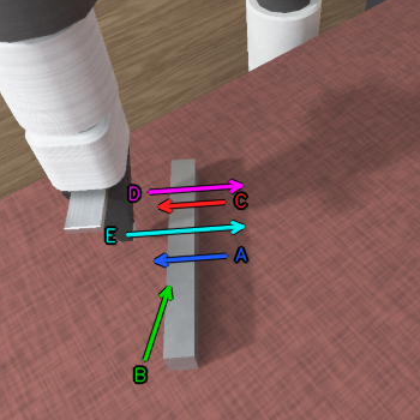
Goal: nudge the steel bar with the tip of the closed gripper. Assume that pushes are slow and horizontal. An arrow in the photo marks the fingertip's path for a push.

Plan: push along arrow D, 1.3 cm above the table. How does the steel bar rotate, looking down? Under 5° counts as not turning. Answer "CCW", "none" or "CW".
CW
